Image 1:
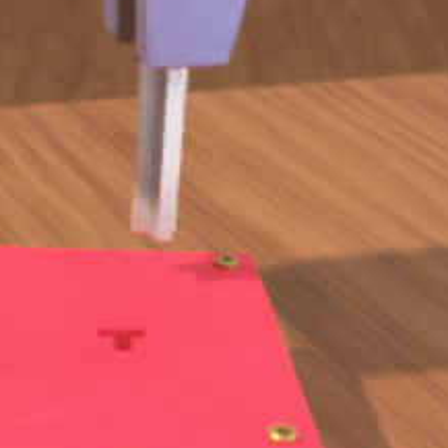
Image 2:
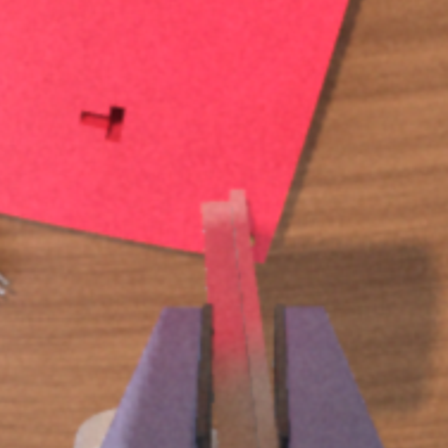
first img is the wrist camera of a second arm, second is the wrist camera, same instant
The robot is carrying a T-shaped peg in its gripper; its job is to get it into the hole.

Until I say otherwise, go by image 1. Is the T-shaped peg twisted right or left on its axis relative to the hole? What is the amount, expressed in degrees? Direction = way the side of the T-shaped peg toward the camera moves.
Right, 13°
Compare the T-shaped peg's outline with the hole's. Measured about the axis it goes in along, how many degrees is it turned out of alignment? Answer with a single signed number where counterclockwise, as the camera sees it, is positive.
+13 degrees
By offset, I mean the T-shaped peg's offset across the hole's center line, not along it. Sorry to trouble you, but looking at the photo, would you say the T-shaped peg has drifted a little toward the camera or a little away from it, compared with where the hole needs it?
away
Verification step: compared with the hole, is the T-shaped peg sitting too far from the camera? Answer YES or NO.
YES
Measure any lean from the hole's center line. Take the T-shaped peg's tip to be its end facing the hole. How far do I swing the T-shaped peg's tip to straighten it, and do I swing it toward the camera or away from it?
5°, away from the camera
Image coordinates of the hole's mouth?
x=123, y=339
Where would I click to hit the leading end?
x=157, y=236
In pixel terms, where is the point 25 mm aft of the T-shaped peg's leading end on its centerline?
x=167, y=91
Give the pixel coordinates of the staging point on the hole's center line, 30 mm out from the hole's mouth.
x=138, y=163
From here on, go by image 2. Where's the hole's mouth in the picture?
x=101, y=121
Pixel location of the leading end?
x=222, y=205
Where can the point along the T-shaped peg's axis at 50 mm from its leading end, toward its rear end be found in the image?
x=245, y=438
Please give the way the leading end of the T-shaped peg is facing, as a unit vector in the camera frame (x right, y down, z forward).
[-0.08, -0.44, 0.90]
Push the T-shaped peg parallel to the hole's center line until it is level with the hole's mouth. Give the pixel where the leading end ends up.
x=224, y=178
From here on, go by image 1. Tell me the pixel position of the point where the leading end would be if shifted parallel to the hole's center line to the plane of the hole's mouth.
x=153, y=279
